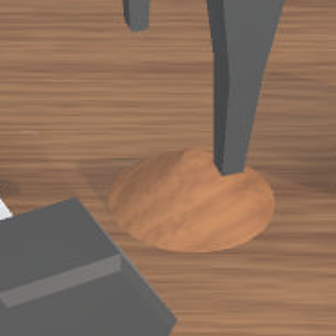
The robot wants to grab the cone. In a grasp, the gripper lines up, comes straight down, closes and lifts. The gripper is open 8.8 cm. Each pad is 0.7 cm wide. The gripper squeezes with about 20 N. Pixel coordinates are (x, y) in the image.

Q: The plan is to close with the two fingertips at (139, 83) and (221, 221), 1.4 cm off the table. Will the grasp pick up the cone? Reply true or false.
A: false
